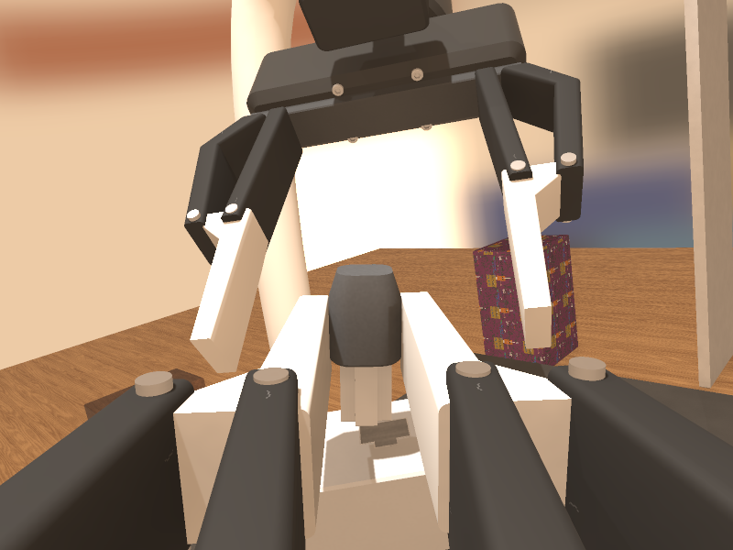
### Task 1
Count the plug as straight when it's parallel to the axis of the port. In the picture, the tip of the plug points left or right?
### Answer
left
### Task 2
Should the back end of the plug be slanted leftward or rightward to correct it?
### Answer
It should be slanted leftward.
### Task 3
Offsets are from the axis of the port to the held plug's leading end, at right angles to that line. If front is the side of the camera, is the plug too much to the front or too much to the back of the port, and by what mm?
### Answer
Too much to the front, 4 mm.
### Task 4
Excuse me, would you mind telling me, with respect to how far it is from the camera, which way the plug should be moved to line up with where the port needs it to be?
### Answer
Farther from the camera
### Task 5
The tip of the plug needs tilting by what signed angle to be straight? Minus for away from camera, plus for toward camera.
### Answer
-7.2°
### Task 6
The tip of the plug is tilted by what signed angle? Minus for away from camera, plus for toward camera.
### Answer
+7.2°
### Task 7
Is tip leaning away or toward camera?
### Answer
toward
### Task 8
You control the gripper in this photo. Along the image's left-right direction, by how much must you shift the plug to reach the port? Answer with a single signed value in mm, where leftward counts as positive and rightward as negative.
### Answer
-4 mm
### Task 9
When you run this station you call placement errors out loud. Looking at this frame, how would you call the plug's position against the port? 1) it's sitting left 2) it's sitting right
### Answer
1
